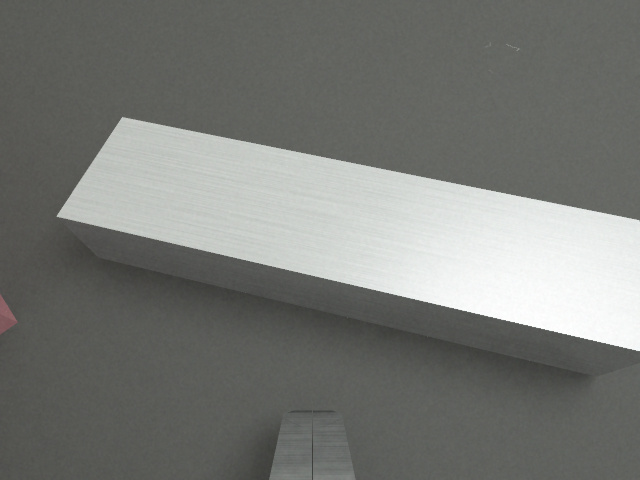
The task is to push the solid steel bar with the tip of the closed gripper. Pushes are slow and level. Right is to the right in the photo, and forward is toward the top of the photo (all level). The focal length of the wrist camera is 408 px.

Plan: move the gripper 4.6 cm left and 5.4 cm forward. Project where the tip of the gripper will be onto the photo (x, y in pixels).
(167, 230)

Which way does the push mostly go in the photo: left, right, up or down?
up

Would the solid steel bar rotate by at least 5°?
Yes
